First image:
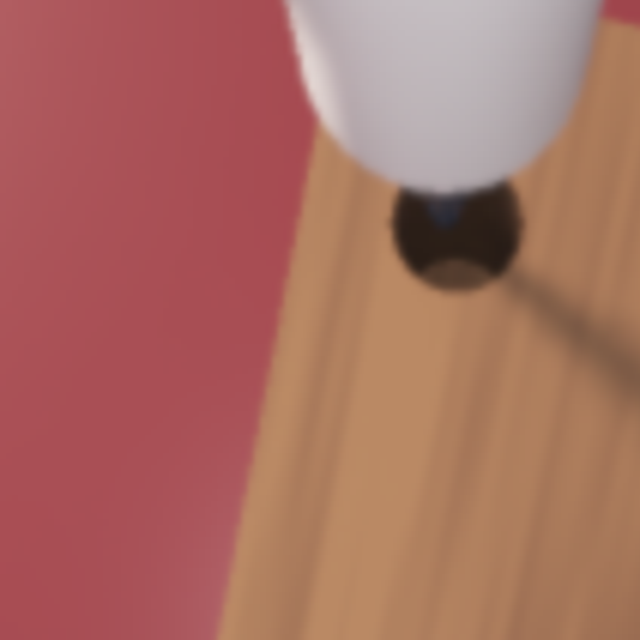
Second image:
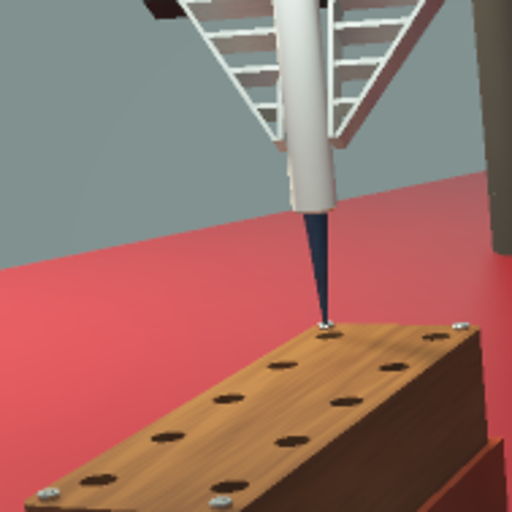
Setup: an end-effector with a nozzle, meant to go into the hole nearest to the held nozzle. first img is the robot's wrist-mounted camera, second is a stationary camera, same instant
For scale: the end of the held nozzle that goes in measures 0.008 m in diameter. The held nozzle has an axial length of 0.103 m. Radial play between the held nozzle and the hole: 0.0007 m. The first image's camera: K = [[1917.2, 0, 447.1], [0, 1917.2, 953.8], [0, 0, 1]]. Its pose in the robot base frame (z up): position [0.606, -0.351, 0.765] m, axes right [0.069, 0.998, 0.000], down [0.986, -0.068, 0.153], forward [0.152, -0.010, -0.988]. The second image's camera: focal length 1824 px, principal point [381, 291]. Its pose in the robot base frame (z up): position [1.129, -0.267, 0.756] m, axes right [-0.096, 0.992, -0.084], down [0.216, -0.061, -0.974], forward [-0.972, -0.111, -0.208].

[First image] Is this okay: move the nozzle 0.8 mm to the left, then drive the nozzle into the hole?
Not yet. That move goes the wrong way. Move the nozzle 0.8 mm to the right. Then guide it straight in.
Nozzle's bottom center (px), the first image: [445, 215]
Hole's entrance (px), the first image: [457, 223]
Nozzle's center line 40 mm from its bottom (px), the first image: [444, 23]
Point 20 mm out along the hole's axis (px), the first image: [459, 148]
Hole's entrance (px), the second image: [329, 335]
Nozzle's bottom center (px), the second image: [325, 324]
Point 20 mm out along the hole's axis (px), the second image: [323, 273]
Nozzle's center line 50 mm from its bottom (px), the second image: [311, 166]
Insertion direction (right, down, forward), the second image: [0.08, 0.97, 0.21]
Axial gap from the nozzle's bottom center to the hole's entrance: 3.8 mm
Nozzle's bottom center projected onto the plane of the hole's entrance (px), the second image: [326, 336]
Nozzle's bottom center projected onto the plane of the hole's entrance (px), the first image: [445, 227]
